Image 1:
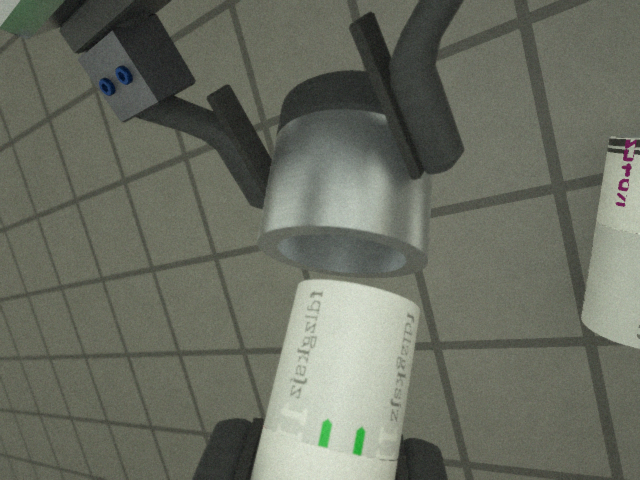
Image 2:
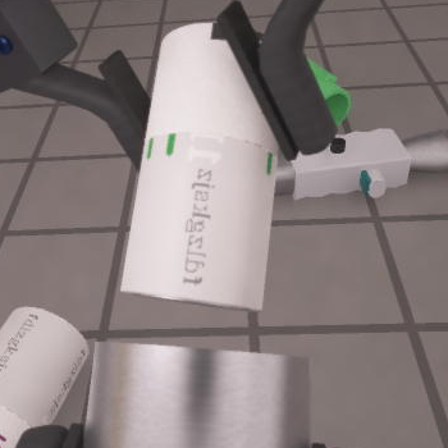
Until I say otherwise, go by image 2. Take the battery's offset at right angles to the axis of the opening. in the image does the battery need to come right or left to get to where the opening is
right
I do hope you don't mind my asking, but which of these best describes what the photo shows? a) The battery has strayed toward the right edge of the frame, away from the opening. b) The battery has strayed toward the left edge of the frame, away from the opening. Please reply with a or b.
b
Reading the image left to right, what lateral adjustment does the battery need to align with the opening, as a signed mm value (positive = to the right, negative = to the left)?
+3 mm
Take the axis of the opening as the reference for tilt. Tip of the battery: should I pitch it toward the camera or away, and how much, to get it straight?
Toward, 4°
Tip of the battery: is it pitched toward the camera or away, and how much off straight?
Away, 4°
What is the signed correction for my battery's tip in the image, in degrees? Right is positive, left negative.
4°
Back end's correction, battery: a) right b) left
b
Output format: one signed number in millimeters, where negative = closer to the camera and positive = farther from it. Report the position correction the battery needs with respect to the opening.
-4
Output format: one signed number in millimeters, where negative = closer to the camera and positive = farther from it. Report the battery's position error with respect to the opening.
4
